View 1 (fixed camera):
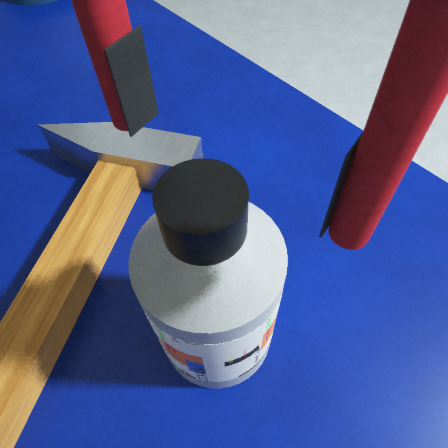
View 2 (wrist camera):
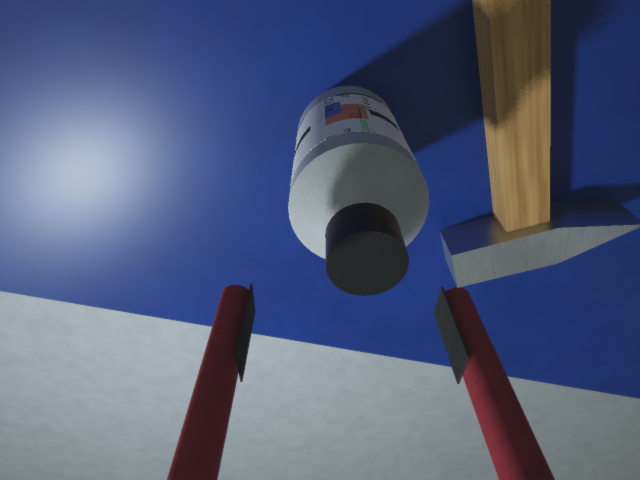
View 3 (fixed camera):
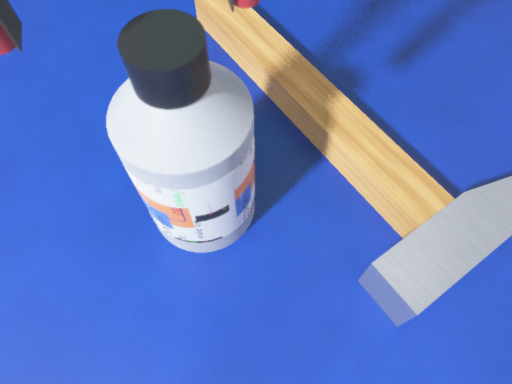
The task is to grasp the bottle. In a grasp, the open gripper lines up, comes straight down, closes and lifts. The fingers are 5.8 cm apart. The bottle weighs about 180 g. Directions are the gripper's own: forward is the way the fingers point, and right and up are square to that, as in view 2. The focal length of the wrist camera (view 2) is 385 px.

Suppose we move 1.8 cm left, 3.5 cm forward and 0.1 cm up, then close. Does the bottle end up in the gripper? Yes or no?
No

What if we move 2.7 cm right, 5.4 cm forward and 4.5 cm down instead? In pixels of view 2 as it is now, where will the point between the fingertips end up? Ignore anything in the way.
(388, 289)

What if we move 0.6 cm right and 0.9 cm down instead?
(362, 318)

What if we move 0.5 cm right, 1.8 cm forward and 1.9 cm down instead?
(354, 302)

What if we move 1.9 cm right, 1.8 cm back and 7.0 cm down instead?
(388, 465)
